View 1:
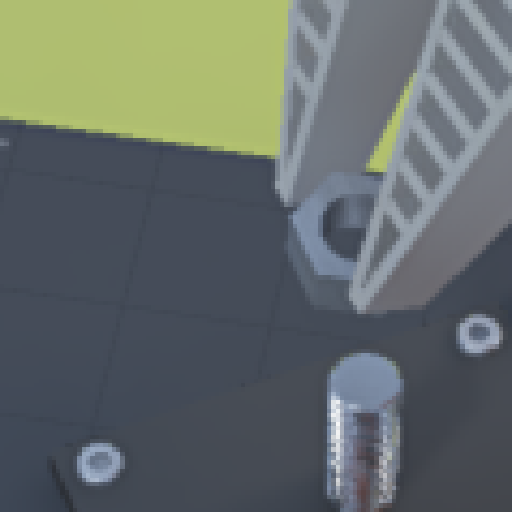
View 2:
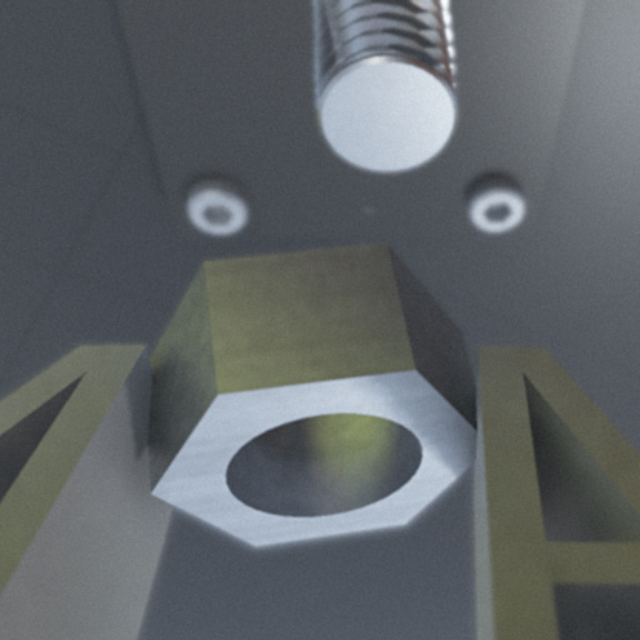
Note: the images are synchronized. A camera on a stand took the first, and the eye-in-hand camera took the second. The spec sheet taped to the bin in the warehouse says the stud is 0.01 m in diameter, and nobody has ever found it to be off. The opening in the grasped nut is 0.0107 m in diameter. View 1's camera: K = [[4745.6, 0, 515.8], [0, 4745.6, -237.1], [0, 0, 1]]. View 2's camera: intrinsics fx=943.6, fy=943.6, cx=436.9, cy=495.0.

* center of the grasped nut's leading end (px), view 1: [354, 261]
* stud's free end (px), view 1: [365, 380]
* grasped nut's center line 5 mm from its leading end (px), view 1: [357, 241]
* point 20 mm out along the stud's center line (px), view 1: [369, 291]
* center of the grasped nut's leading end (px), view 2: [305, 345]
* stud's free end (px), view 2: [388, 120]
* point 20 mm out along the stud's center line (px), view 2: [404, 356]
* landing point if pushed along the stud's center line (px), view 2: [303, 115]
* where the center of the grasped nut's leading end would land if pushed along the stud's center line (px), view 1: [351, 348]

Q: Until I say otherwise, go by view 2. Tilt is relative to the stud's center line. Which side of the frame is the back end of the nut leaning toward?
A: Right

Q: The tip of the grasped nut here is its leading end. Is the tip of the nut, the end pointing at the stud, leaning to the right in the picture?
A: No

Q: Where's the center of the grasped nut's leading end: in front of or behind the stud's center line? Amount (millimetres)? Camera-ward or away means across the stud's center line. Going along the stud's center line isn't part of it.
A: 0 mm

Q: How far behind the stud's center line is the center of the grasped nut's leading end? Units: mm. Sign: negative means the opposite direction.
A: 0

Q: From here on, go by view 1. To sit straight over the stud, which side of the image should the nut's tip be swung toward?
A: Right

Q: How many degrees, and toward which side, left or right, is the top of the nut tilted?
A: 4 degrees, right

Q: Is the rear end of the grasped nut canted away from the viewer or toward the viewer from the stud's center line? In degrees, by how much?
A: 6 degrees toward
